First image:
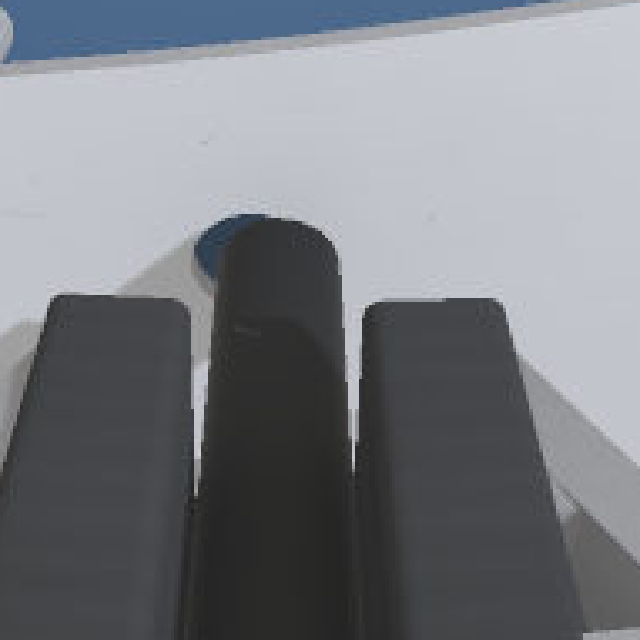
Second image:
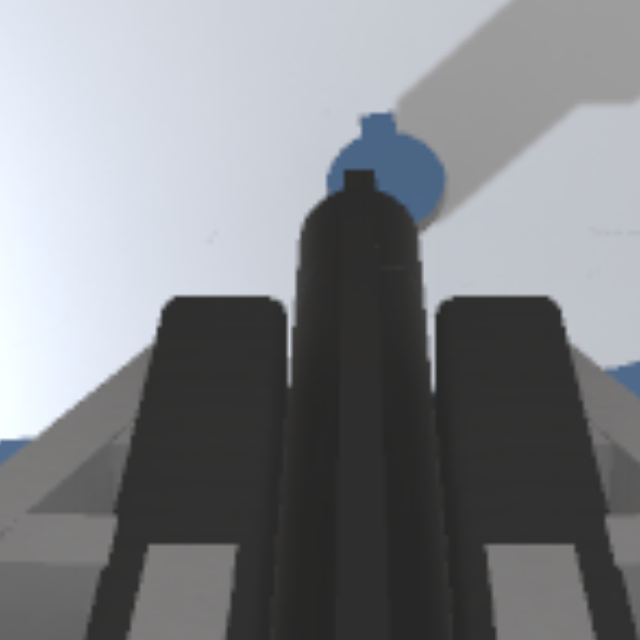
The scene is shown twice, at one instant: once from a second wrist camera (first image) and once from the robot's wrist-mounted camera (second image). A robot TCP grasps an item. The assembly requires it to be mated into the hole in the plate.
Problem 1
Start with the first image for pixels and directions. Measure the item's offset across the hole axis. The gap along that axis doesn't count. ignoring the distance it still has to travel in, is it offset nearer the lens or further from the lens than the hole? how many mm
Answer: nearer the lens, 2.1 mm
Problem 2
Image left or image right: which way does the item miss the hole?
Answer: Image right
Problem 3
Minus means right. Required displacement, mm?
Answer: 1.6 mm
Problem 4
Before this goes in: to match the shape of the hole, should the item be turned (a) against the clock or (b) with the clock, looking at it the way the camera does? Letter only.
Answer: a
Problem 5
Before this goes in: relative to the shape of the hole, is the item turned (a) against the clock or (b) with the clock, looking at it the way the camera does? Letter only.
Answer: b
